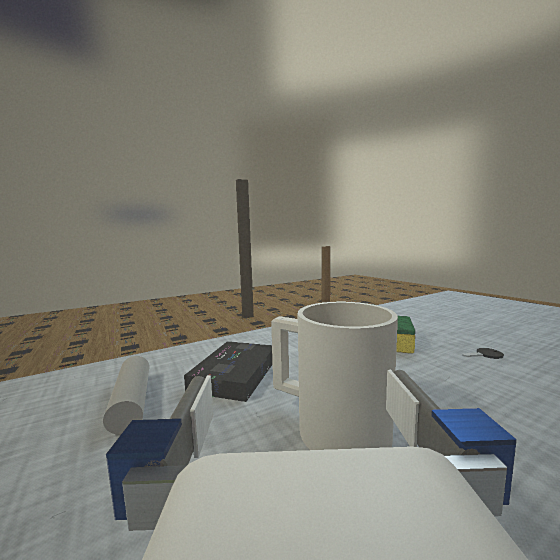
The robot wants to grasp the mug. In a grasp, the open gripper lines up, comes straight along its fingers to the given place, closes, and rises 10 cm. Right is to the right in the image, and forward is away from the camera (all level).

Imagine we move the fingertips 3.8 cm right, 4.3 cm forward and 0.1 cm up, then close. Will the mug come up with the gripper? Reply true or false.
false
